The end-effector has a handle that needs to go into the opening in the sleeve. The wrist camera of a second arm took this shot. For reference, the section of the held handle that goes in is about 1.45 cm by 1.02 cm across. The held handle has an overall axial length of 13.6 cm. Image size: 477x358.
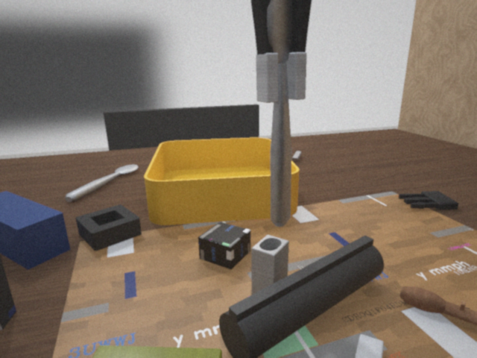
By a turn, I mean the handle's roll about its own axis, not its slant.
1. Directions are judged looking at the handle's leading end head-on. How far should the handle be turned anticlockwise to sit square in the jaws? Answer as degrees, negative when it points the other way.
26
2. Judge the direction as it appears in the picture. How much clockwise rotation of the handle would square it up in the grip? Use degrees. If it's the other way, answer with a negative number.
26
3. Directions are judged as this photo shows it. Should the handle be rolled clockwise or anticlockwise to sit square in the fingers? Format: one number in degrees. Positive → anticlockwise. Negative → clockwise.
-26
